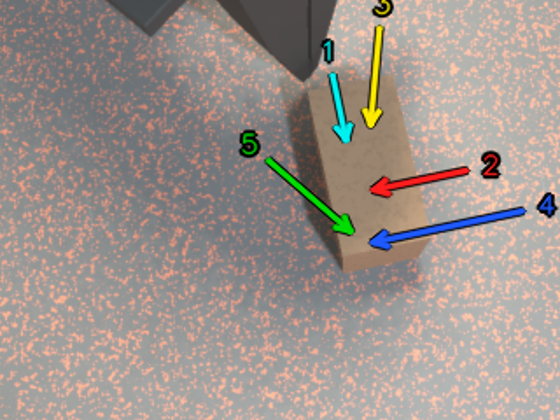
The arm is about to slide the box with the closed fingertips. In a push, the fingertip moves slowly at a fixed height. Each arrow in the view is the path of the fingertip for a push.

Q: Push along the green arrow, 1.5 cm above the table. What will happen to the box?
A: It slides, and turns counterclockwise by about 15° (seen from above).
